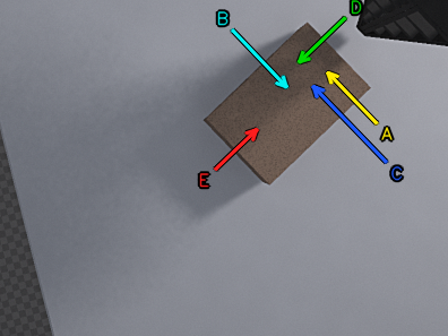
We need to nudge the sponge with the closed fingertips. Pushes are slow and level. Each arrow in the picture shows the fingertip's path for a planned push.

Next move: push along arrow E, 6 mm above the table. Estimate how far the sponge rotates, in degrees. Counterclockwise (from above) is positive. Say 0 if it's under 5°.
0
